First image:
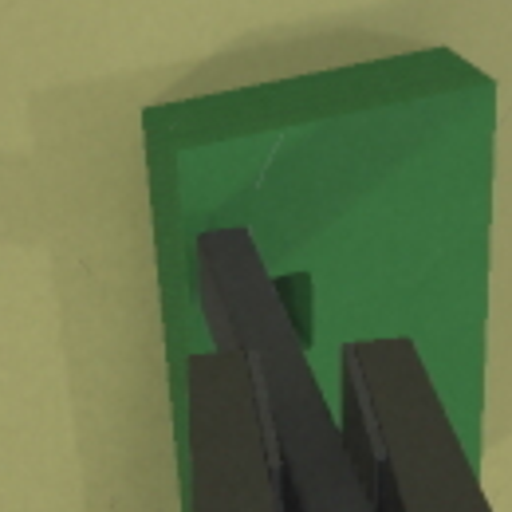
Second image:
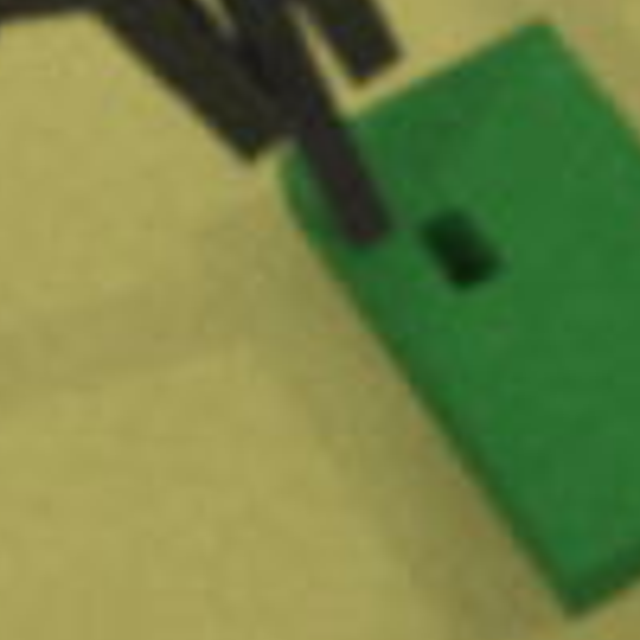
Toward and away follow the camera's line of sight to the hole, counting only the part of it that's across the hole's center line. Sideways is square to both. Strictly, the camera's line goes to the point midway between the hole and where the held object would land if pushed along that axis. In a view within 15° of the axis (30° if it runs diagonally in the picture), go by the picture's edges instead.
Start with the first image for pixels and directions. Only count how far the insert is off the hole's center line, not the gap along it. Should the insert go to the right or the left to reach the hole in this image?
The right
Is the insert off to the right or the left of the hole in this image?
The left
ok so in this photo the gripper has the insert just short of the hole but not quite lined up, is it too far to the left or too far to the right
too far to the left
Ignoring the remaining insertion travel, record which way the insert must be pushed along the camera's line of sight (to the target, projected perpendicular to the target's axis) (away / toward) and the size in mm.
Away, 13.8 mm
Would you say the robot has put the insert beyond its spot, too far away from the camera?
No
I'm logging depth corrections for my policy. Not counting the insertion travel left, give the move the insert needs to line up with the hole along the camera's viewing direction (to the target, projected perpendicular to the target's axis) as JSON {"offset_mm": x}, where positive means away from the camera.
{"offset_mm": 13.8}
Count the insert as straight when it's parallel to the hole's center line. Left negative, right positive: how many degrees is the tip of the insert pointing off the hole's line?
8°
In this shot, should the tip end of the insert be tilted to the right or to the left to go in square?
It should be tilted to the left.
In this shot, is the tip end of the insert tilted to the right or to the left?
It's tilted to the right.
